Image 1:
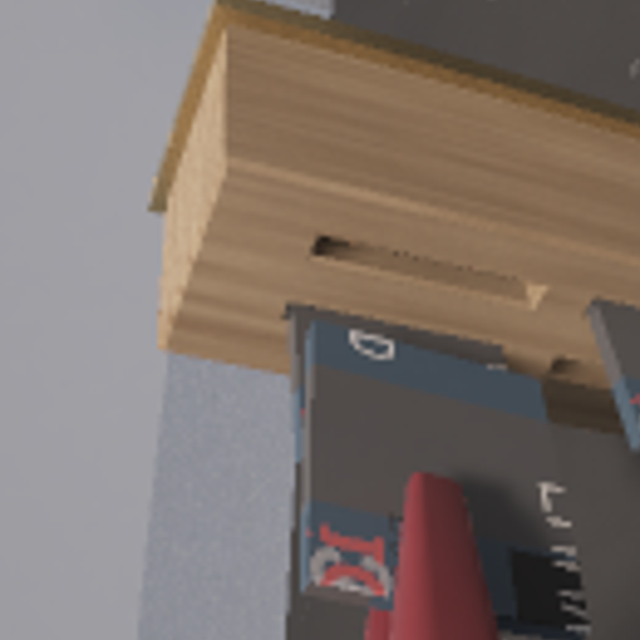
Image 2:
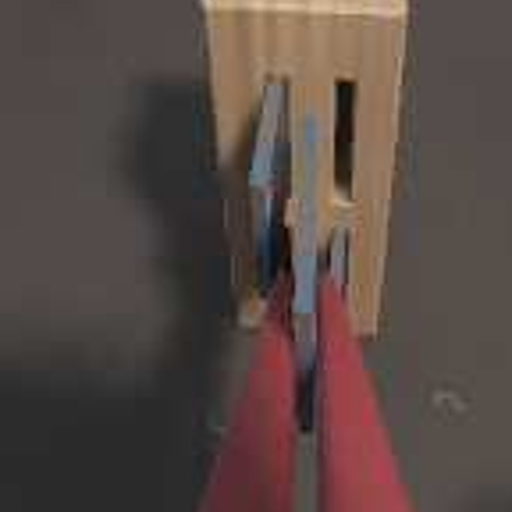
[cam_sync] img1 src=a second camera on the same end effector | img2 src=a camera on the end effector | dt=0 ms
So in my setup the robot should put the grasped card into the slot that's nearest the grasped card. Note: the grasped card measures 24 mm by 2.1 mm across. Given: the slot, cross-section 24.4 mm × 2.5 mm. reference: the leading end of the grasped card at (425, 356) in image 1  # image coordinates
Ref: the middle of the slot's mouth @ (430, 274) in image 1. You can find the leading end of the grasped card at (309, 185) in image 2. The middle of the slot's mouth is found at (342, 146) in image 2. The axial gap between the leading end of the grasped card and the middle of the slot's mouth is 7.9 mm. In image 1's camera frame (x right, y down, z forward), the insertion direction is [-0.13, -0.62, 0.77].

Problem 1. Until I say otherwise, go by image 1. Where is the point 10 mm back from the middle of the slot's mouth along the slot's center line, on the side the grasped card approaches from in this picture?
(444, 342)
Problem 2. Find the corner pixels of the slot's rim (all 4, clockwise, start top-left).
(321, 238), (541, 289), (531, 306), (312, 257)
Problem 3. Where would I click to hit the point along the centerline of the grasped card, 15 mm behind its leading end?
(435, 464)
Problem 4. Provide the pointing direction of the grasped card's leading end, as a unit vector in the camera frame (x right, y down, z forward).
[-0.06, -0.55, 0.84]
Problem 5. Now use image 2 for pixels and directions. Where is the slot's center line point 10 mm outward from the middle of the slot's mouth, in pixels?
(338, 198)
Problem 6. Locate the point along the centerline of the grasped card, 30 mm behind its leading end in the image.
(305, 363)
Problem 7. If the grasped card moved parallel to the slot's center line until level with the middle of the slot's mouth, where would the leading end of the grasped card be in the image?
(313, 145)
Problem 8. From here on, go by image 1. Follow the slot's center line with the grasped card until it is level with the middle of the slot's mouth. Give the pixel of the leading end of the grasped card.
(415, 303)
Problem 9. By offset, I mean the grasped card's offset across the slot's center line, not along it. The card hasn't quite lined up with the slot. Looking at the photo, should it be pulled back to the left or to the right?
It should be pulled back to the right.
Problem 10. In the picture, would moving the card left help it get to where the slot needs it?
No
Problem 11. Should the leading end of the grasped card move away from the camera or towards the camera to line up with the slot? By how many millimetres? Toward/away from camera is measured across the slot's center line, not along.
Towards, 3.6 mm
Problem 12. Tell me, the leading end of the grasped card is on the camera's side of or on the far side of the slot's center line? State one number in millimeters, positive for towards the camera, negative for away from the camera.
-3.6
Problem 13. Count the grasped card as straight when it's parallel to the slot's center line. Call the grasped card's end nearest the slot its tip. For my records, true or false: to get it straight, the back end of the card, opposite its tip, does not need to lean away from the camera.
False
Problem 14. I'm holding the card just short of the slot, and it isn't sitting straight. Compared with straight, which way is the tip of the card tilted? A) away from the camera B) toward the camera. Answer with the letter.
A
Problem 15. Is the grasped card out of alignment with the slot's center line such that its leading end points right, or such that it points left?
Right
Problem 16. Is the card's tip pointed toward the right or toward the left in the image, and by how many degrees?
Toward the right, 3°
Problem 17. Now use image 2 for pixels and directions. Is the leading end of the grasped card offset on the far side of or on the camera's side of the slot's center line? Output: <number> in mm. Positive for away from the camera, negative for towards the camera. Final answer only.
0.3
